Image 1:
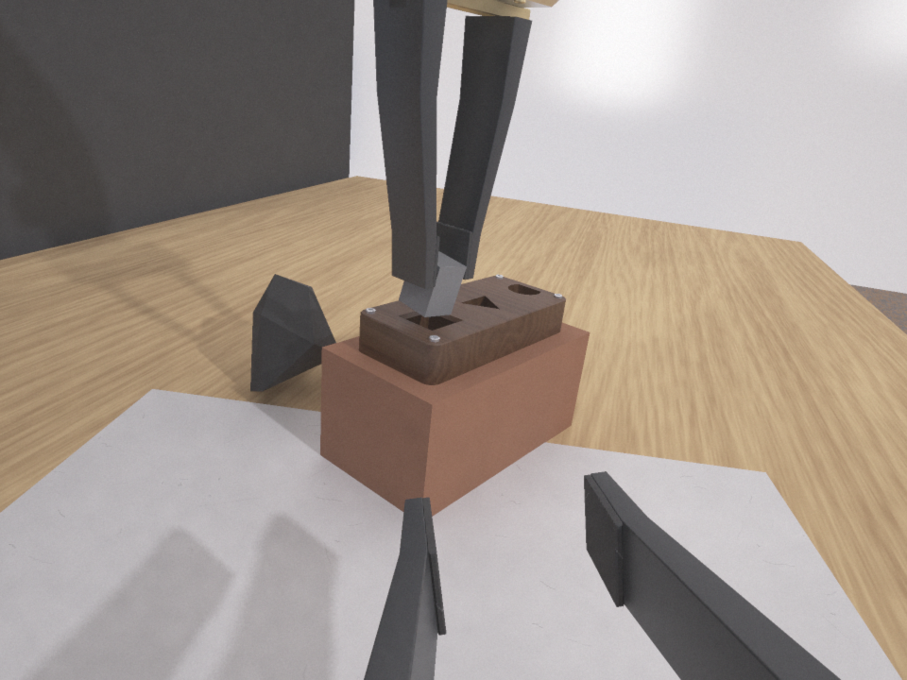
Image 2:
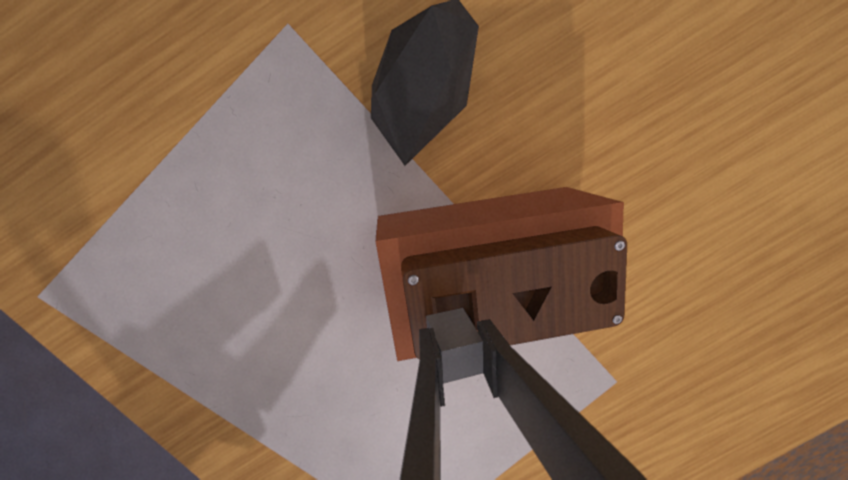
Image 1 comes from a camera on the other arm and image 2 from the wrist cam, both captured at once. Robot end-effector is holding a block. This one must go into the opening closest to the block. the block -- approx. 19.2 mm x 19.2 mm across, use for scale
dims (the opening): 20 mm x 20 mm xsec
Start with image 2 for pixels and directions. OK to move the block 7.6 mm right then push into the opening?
Not yet. Tilt the block's tail end 5.4° left and 10.3° toward the camera, pivoting on its leading end. Roll it 2.2° counterclockwise, as seen from its tail end. Then make that move, and guide it straight in.
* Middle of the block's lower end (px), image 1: (424, 307)
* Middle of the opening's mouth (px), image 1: (430, 318)
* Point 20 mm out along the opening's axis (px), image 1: (434, 280)
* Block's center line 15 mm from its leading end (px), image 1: (433, 279)
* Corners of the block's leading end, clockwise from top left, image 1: (398, 299), (425, 298), (450, 314), (424, 317)
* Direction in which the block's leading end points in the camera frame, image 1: [-0.30, 0.88, 0.37]
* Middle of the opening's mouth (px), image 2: (456, 313)
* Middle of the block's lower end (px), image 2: (445, 327)
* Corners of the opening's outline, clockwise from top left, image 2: (435, 300), (472, 293), (475, 327), (439, 333)
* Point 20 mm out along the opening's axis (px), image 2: (464, 333)
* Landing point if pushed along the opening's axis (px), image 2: (442, 319)
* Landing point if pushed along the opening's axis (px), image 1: (423, 322)
